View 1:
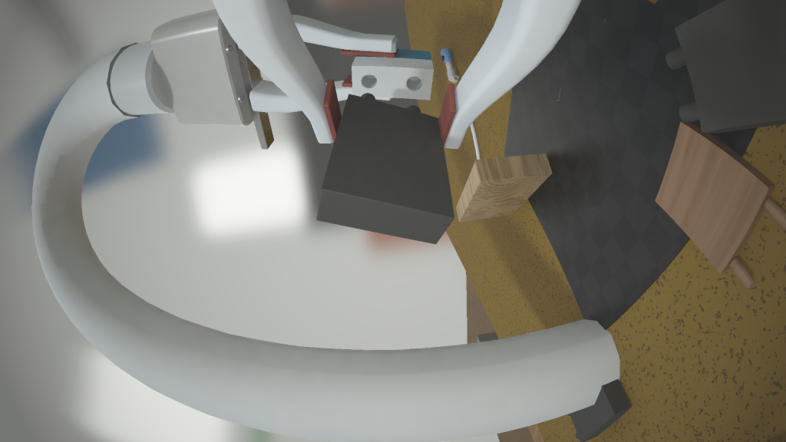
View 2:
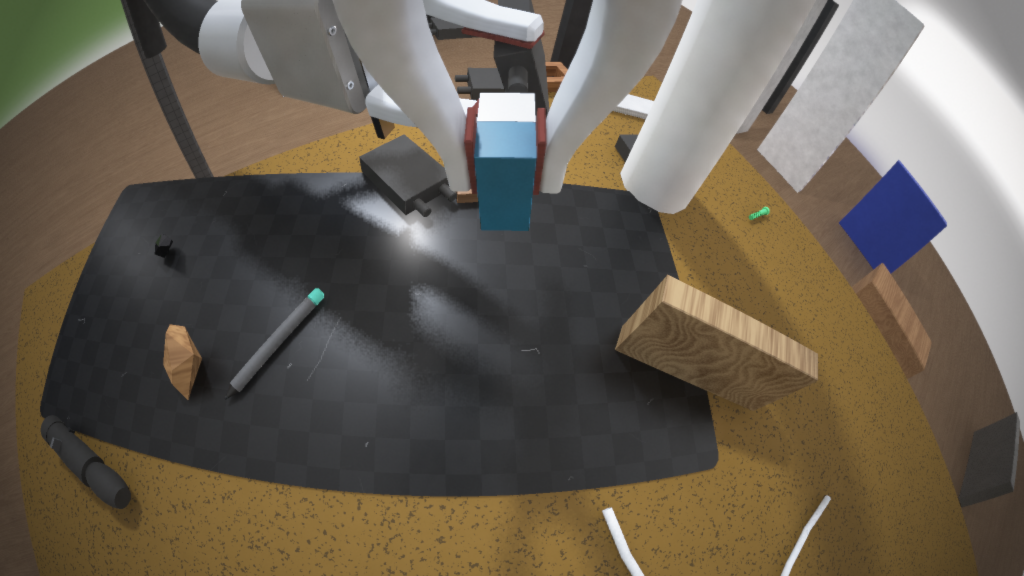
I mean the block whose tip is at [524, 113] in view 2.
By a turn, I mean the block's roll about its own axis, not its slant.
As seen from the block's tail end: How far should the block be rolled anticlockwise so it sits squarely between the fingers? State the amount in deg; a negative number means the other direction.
15

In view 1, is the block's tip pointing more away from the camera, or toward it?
Away

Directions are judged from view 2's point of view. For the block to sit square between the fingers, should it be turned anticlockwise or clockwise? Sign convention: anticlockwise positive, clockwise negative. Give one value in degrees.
-15

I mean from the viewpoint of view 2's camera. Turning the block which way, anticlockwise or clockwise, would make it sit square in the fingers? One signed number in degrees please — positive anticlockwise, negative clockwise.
-15
